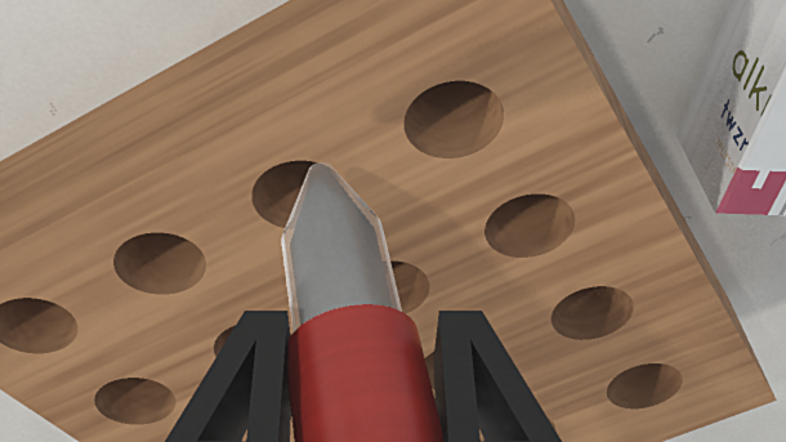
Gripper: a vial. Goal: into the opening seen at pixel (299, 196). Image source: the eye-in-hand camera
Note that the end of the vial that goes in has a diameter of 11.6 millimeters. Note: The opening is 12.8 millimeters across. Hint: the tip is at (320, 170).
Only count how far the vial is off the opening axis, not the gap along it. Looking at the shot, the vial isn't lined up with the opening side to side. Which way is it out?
Right

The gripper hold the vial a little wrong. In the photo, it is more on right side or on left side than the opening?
Right side

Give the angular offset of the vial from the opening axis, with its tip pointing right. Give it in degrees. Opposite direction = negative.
-5

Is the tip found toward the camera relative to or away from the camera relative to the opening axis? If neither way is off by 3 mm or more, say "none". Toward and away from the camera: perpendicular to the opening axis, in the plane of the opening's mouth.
Toward

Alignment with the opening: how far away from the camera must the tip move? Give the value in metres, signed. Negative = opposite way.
0.0104

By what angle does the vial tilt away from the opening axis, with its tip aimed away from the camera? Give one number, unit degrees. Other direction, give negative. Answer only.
-4

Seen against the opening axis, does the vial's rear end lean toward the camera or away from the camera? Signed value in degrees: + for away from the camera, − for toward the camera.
4
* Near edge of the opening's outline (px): (298, 160)
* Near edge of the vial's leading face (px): (320, 162)
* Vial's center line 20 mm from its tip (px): (344, 306)
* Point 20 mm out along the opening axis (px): (302, 315)
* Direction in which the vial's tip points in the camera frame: [-0.16, -0.67, 0.73]
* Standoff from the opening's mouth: 0.0064 m
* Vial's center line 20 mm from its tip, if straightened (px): (326, 299)
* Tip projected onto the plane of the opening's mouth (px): (318, 136)
